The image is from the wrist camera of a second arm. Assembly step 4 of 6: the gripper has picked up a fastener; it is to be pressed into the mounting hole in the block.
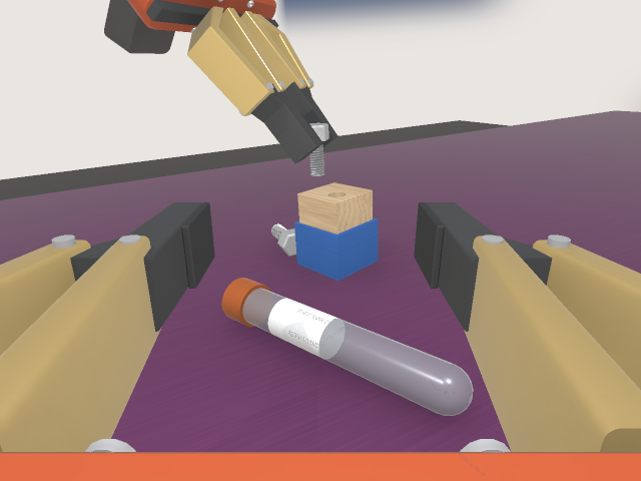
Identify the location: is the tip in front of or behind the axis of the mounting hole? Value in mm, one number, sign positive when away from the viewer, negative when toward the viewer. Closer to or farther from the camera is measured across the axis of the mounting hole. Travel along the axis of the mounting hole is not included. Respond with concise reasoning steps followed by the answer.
Tip at (317, 174), mounting hole at (336, 194)
Gap along the axis ≈ 3.1 mm
Pushed straight in, it lands at (317, 179)
Its miss has a component of 16.4 px away from the viewer
Scale that way ≈ 0.41 px/mm
Offset = 16.4 / 0.41 = 40.0 mm
So: 40.0
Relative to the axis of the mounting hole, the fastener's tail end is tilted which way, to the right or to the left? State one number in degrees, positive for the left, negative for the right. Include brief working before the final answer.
Tip at (317, 174)
30 mm back along its center line: (315, 129)
If it were straight, that would be at (315, 129)
The difference has a component of 0.0 px to the right
At about 1.53 px/mm, that's 0.0 / 1.53 = 0.0 mm
Its tail end leans asin(0.0 / 30) = 0° that way
So: 0
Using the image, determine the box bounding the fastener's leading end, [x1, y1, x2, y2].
[310, 173, 324, 176]
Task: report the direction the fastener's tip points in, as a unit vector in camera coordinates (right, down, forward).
[0.05, 0.92, 0.38]
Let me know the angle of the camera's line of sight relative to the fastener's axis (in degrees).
77°
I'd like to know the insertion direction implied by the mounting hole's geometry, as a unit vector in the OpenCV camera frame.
[0.05, 0.92, 0.38]
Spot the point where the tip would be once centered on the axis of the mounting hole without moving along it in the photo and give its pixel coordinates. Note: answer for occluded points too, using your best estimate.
(336, 189)
